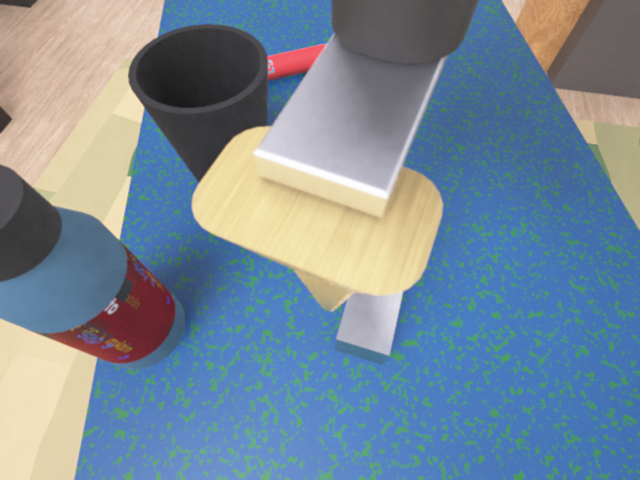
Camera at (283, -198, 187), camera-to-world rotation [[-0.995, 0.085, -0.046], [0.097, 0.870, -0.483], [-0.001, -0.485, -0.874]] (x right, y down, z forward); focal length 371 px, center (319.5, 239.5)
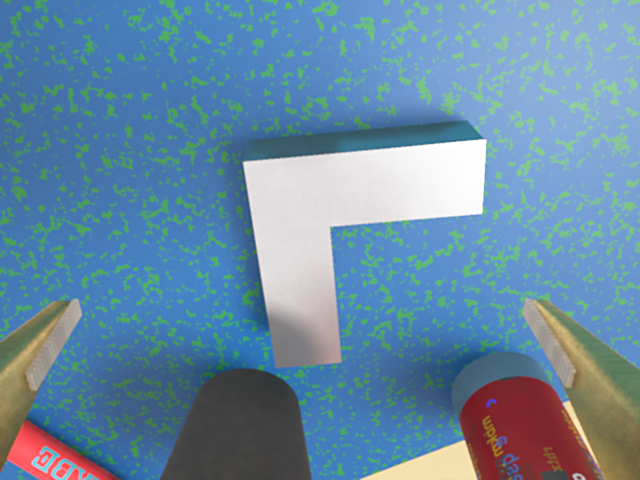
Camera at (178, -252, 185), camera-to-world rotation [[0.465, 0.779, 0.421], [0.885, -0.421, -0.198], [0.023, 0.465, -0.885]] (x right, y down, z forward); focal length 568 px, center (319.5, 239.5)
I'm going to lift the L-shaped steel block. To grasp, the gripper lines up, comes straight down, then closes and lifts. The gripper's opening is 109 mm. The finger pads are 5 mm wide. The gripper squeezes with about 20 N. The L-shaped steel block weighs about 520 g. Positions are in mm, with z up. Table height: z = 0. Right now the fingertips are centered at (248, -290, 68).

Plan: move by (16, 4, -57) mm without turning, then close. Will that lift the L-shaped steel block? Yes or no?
Yes

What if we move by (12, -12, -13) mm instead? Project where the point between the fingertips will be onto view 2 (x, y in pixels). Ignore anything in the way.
(285, 328)

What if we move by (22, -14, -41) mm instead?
(299, 300)

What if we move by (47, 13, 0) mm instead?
(425, 410)
